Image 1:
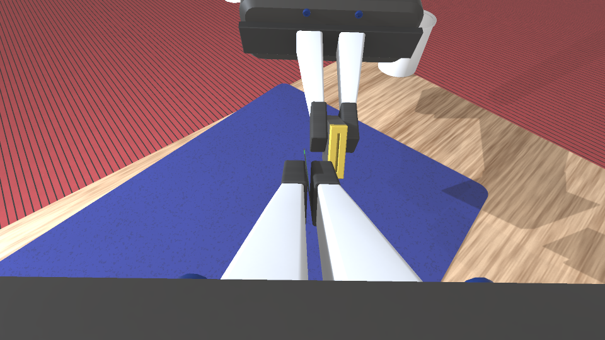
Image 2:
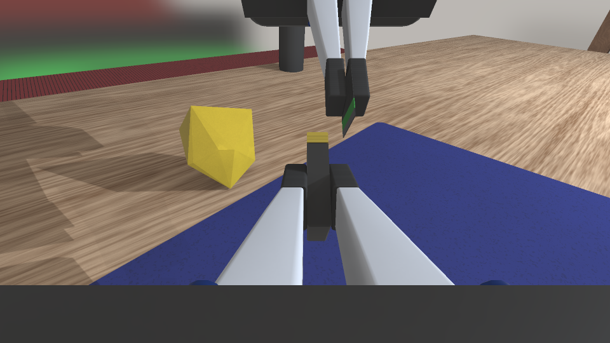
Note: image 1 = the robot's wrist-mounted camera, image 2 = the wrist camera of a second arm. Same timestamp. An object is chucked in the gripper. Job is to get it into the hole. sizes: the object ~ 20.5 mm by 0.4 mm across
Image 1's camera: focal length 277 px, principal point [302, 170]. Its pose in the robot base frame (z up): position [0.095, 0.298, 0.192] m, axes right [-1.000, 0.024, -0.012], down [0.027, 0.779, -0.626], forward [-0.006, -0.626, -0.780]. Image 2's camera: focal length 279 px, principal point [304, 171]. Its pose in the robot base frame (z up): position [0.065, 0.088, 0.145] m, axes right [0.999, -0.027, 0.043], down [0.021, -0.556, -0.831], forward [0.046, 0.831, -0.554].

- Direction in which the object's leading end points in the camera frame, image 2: [0.00, 0.91, -0.40]
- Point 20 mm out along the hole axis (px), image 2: [315, 112]

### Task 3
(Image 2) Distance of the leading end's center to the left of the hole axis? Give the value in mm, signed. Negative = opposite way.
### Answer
-16.0

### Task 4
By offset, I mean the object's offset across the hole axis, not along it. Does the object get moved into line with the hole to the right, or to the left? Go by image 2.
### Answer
left
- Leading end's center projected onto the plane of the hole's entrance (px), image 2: [350, 152]
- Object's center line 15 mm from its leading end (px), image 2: [347, 102]
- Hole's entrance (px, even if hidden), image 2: [316, 148]
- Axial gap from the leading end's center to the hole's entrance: 14.2 mm
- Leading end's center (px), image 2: [348, 127]
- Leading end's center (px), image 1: [306, 168]

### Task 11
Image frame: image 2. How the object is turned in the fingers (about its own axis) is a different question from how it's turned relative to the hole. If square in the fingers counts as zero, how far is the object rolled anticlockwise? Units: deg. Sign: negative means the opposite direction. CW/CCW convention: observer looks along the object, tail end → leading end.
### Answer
9
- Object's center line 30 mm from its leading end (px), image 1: [309, 193]
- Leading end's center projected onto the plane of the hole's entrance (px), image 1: [305, 159]
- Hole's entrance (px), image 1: [337, 153]

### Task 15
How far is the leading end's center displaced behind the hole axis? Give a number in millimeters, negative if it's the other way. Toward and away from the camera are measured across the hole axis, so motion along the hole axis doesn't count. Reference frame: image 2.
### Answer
5.8

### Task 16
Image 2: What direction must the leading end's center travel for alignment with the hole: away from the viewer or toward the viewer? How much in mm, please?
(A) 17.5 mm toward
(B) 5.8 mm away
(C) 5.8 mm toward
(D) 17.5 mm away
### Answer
C

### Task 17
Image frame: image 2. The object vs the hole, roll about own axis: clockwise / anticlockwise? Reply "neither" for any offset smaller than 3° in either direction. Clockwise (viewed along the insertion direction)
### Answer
Anticlockwise
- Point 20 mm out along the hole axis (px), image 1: [343, 165]
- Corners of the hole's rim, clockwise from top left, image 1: [337, 133], [340, 133], [337, 172], [335, 172]

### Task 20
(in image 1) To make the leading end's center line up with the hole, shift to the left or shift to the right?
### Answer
Right

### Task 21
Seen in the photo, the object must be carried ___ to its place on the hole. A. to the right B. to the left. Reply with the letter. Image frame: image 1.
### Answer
A
